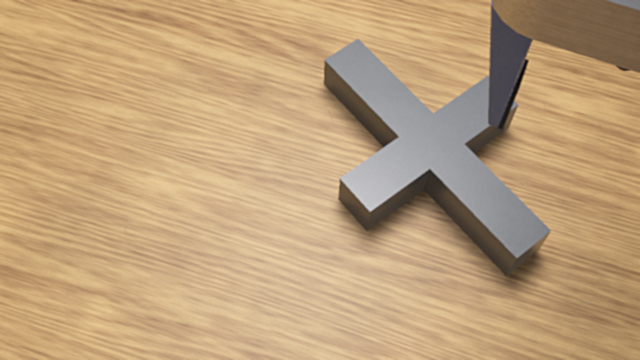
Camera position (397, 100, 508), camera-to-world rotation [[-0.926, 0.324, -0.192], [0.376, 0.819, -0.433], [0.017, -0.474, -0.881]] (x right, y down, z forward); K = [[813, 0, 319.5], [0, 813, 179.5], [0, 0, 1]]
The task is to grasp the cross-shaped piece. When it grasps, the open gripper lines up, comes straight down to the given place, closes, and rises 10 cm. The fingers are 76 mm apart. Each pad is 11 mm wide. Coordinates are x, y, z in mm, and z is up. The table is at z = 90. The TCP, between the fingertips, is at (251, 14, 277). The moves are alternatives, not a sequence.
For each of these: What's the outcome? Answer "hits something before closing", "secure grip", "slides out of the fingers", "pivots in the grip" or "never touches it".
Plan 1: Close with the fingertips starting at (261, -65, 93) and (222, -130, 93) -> secure grip
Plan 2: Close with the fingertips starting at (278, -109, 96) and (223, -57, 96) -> hits something before closing
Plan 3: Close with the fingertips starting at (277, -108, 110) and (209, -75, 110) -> secure grip
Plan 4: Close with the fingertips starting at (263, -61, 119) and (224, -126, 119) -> never touches it
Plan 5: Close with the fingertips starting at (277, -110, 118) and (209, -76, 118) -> never touches it
